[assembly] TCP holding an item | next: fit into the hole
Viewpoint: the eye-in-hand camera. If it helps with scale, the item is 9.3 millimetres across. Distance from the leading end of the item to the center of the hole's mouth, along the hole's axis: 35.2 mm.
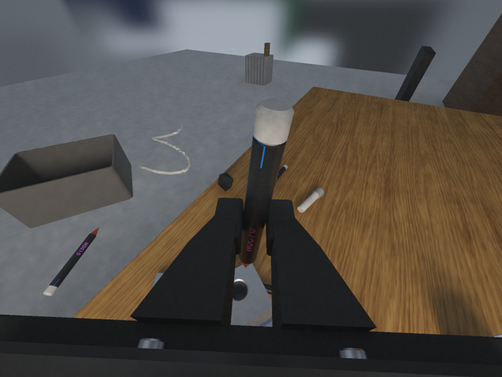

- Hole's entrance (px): (238,289)
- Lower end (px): (245,267)
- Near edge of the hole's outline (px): (239,299)
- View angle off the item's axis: 23 degrees
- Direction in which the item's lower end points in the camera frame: [-0.10, 0.73, 0.68]
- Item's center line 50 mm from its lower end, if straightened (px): (243,211)
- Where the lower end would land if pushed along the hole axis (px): (246,288)
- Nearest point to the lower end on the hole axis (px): (235,268)

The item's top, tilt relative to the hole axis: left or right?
Right
